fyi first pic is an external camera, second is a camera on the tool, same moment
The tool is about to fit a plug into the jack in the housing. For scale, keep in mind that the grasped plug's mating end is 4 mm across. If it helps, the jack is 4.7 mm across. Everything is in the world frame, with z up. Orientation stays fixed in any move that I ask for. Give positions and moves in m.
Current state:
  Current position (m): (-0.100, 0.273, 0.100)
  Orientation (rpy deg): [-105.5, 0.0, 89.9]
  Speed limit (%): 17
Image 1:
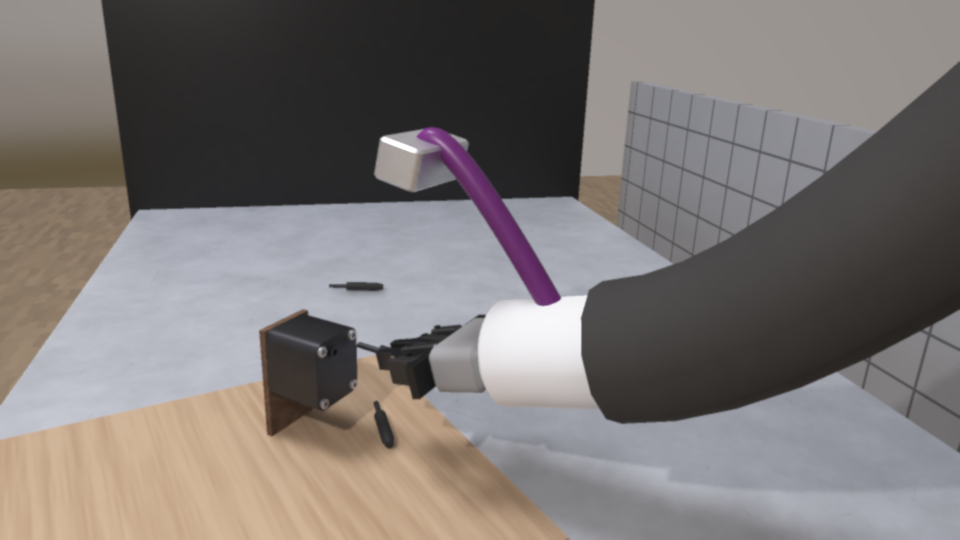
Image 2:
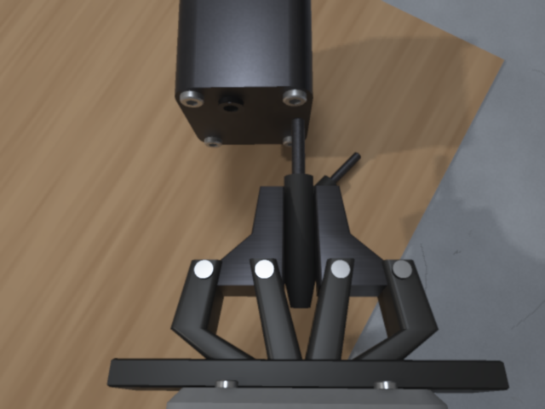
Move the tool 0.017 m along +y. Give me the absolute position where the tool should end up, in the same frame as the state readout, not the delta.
(-0.100, 0.290, 0.100)
